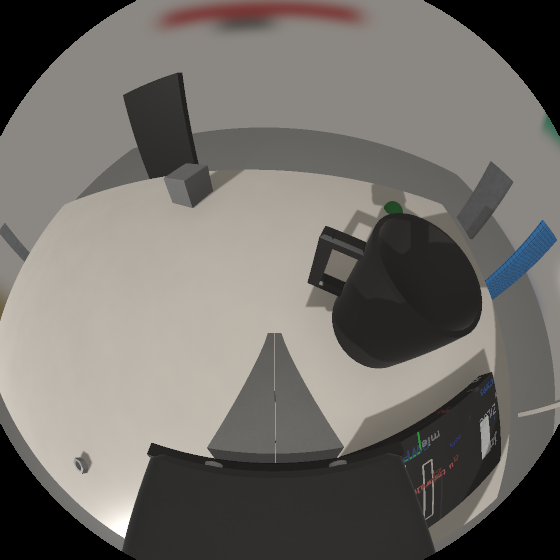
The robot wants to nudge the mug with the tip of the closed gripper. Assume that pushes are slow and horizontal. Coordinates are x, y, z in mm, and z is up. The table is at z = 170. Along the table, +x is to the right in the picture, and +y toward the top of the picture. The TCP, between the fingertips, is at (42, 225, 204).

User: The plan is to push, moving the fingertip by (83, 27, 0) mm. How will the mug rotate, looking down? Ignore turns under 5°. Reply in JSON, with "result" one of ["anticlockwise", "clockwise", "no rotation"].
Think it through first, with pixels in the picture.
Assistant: The push goes from (274, 341) to (386, 300).
In the picture, it goes mostly right.
The center of mass is at (390, 300).
The push's line passes through the center of mass.
Pushing right, through the center of mass, slides it with almost no turn.
Answer: {"result": "no rotation"}

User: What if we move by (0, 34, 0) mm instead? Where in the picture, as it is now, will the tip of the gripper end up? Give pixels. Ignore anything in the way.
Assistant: (275, 293)

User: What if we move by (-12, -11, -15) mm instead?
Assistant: (256, 362)
